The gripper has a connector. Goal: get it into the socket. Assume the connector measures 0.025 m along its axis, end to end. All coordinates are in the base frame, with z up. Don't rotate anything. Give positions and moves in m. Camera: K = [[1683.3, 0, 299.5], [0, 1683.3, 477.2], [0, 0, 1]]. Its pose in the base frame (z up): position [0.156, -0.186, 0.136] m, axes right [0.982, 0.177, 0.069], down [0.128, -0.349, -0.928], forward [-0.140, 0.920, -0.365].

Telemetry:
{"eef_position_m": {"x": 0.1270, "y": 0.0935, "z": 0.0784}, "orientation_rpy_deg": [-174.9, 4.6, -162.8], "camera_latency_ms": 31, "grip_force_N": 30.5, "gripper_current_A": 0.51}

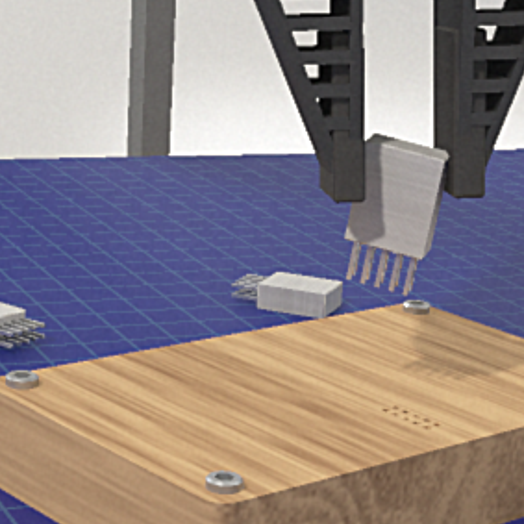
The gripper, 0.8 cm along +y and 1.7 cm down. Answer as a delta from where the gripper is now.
{"x": 0.0000, "y": 0.0080, "z": -0.0170}

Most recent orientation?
[-174.9, 4.6, -162.8]

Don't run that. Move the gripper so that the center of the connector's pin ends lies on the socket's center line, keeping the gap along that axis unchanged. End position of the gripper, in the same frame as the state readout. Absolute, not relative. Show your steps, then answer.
Now at {"x": 0.1270, "y": 0.0935, "z": 0.0784}
Move by {"x": 0.0084, "y": -0.0067, "z": 0.0000}
x: 0.1270 + 0.0084 = 0.1354
y: 0.0935 - 0.0067 = 0.0868
z: 0.0784 + 0.0000 = 0.0784
Answer: {"x": 0.1354, "y": 0.0868, "z": 0.0784}
